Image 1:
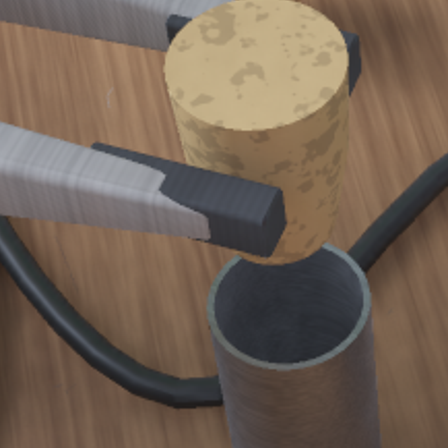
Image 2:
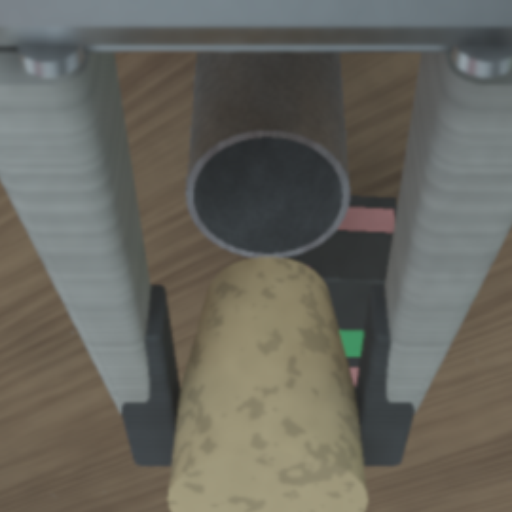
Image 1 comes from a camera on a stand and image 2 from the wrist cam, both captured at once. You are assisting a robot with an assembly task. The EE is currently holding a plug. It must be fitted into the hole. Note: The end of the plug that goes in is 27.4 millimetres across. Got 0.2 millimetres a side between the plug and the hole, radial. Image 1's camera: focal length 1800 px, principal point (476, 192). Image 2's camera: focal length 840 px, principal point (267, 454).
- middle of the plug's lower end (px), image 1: (277, 217)
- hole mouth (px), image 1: (288, 301)
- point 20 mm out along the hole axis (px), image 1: (280, 234)
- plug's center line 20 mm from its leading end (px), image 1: (267, 141)
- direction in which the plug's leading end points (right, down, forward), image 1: [0.00, 0.64, 0.77]
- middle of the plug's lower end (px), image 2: (267, 301)
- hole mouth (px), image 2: (268, 199)
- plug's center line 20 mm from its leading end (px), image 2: (267, 397)
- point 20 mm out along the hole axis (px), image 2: (267, 280)
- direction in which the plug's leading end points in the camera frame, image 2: [0.00, -0.85, 0.52]
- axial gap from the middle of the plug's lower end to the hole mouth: 24.9 mm
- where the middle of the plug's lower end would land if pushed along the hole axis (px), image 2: (268, 199)
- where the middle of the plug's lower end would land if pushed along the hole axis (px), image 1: (288, 301)
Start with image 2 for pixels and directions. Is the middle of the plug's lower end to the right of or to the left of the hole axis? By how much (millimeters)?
0.0 mm
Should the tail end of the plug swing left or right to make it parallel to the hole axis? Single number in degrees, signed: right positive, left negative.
0
